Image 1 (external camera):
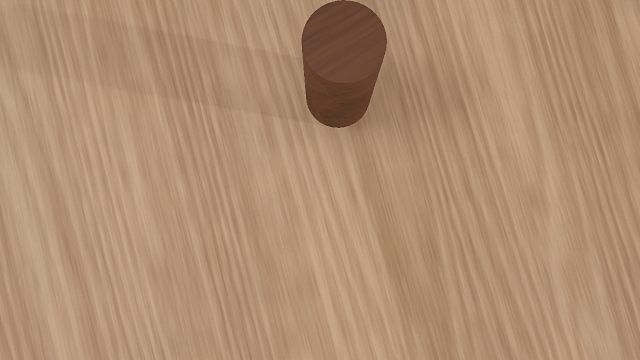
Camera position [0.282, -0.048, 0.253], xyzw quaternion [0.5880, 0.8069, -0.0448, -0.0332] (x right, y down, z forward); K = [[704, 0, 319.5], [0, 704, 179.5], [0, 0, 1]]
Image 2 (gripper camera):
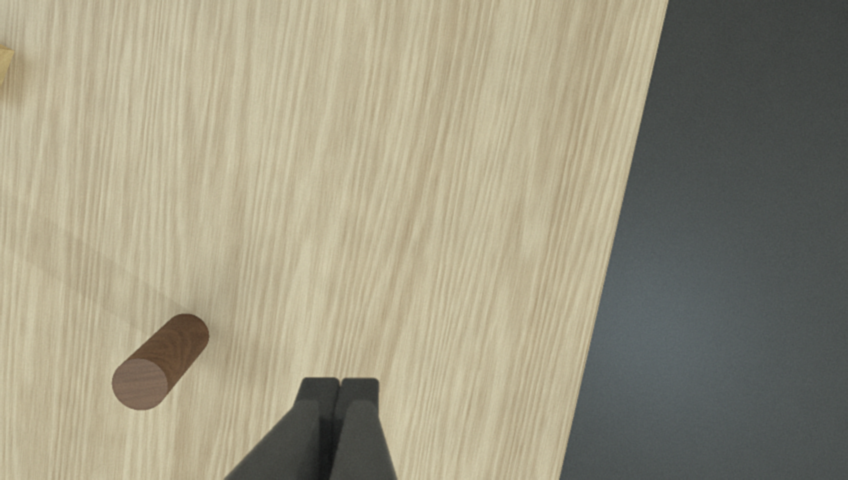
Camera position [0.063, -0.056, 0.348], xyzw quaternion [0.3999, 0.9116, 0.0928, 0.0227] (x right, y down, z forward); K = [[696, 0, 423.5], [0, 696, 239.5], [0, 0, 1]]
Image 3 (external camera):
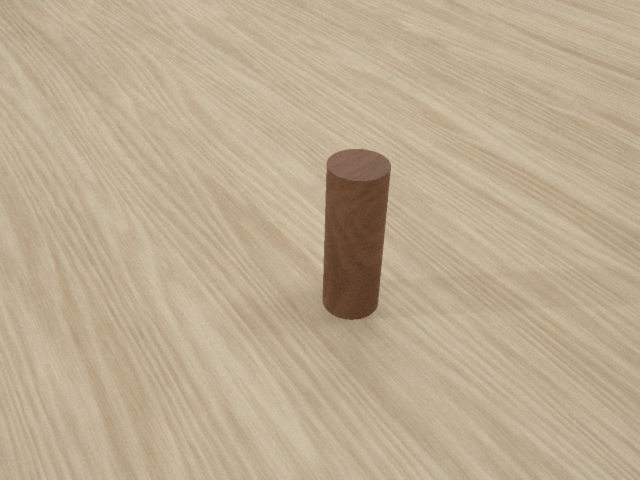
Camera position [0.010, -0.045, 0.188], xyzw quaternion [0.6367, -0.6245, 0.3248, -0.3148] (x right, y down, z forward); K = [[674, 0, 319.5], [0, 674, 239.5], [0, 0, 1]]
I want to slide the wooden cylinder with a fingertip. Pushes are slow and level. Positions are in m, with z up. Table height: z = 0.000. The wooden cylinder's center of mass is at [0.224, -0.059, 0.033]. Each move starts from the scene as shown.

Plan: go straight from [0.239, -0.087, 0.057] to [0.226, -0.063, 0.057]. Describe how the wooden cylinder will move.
It starts to tip over.

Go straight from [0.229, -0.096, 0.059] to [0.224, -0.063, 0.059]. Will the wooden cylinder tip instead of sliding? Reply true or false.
true
